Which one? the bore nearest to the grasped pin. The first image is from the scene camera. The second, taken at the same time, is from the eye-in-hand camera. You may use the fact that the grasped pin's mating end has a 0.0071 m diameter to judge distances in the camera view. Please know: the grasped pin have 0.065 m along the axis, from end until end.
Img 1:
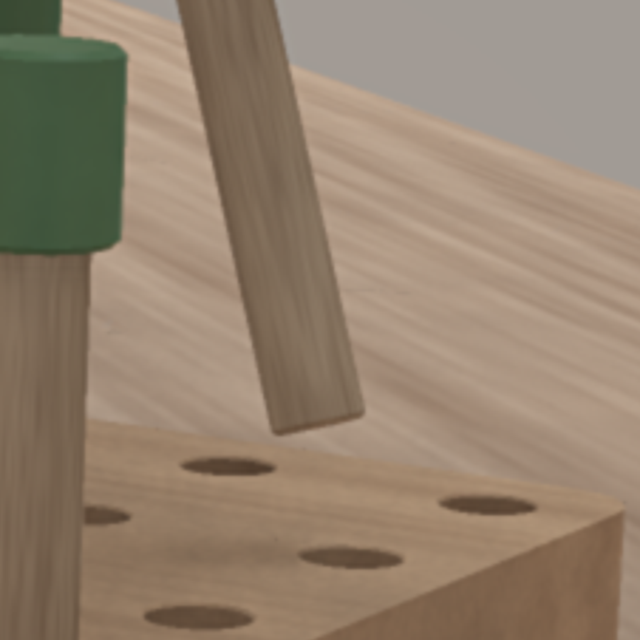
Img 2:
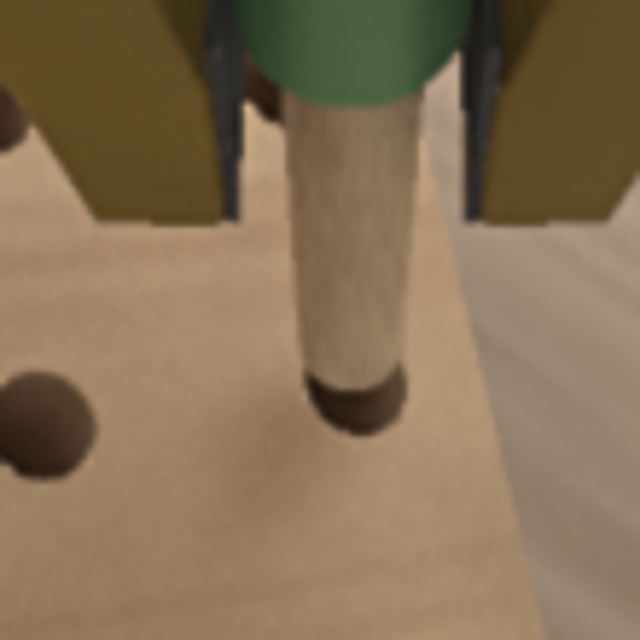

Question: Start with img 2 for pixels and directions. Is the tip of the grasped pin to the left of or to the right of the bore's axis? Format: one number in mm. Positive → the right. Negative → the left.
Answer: -3.7
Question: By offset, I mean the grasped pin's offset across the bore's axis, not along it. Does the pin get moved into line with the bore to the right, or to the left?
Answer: right
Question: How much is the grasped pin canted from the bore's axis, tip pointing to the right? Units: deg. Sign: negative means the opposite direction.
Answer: 20
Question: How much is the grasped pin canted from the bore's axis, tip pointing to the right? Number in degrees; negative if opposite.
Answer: 20
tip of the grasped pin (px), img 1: [319, 426]
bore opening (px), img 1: [351, 556]
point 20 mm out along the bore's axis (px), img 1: [363, 286]
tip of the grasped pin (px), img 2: [351, 340]
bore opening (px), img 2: [357, 382]
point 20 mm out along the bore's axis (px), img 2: [466, 298]
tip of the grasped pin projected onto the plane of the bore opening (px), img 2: [307, 376]
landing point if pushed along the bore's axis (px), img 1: [314, 547]
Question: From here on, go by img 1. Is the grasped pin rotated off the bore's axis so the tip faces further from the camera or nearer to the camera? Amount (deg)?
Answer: nearer, 13°
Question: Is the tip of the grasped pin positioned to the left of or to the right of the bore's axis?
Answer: left
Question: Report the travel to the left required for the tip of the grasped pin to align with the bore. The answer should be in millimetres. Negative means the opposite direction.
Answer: -2.8
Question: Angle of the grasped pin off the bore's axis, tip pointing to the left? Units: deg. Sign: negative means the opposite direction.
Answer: -15
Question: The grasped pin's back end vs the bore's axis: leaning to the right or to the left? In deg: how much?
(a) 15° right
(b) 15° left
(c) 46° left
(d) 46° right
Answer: b
